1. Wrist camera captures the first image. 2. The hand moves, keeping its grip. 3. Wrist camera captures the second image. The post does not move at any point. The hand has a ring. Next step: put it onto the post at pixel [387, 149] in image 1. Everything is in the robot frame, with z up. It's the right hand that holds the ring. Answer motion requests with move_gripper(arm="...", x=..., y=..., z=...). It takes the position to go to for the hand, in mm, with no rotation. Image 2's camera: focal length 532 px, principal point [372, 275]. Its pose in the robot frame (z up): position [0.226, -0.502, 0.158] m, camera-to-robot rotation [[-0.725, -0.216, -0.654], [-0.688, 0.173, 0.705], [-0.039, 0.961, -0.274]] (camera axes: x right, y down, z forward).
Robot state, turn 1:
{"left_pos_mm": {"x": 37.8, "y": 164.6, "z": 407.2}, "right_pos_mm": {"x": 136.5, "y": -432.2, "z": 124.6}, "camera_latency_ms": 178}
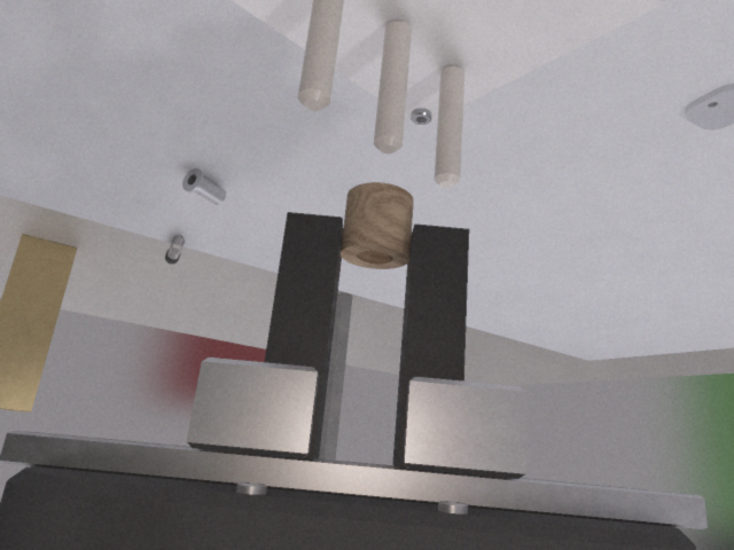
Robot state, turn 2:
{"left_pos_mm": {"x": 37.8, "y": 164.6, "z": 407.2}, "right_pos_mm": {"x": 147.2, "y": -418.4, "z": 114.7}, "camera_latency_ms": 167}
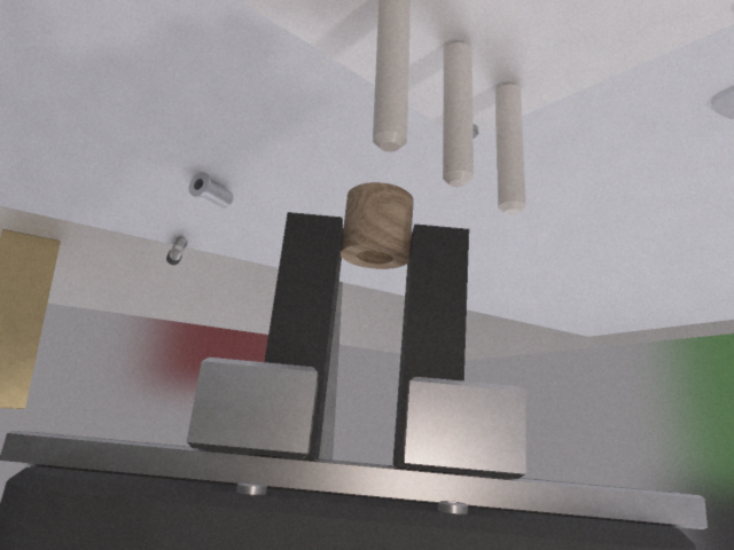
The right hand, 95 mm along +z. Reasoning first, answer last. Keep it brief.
Now at {"x": 147.2, "y": -418.4, "z": 114.7}
Move by {"x": 0.0, "y": 0.0, "z": 95.0}
x: 147.2 + 0.0 = 147.2
y: -418.4 + 0.0 = -418.4
z: 114.7 + 95.0 = 209.7
=> move_gripper(arm="right", x=147.2, y=-418.4, z=209.7)
